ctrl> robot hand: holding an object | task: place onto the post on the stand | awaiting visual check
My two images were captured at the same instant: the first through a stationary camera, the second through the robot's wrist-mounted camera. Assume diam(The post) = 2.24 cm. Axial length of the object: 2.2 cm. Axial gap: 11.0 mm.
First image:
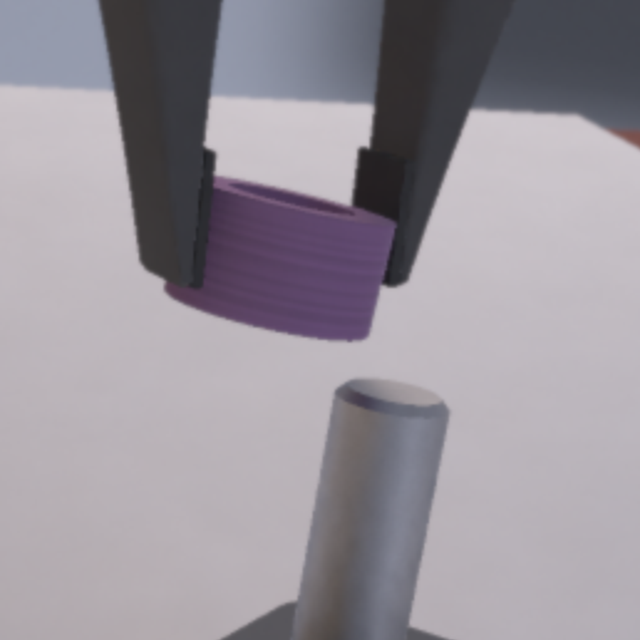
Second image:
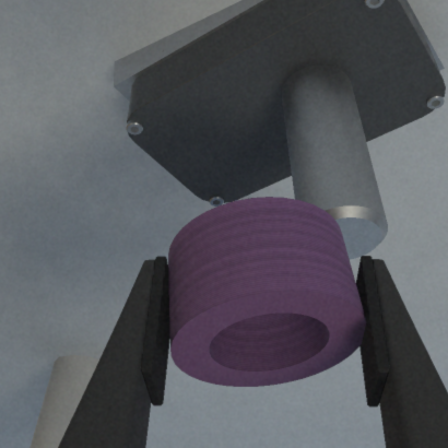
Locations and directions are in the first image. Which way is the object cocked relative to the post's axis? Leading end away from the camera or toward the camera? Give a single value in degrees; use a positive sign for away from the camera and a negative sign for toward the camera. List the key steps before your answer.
If it were straight, the object would be seen about 79° from end-on
It's seen about 81° from end-on
Its rear end leans 81 - 79 = 2° away from the camera, so its leading end points toward the camera
Answer: -2
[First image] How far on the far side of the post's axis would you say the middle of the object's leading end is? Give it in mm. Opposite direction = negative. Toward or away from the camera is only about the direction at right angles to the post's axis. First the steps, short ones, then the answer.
The first image: leading end at x=266, y=313, post at x=394, y=391
The second image: leading end at x=256, y=251, post at x=345, y=239
Let g be the gap along the axis, d the offset away from the first image's camera, and s the offset to the right in the first image
s ≈ -26.2 mm
In the first image it looks 10.0 mm out along the axis: 0.98 g + 0.22 d + 0.01 s = 10.0
In the second image it looks -19.9 mm across the axis (right is positive): 0.73 d + 0.69 s = -19.9
Solving: g = 11.0 mm, d = -2.5 mm
Answer: -2.5
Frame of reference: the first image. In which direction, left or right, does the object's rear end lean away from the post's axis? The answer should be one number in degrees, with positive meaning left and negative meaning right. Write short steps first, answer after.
Leading end at x=266, y=313
20 mm back along its center line: x=290, y=208
If it were straight, that would be at x=284, y=207
The difference has a component of 6.2 px right
At about 5.46 px/mm, that's 6.2 / 5.46 = 1.1 mm
Its rear end leans asin(1.1 / 20) = 3° that way, so its leading end points left
Answer: -3
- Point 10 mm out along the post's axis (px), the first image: x=403, y=340
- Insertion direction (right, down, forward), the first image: [-0.18, 0.95, 0.24]
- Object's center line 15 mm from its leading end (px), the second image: x=265, y=313
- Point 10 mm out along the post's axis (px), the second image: x=351, y=274
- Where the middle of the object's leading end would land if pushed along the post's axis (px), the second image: x=253, y=212
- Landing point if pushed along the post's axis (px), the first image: x=257, y=370
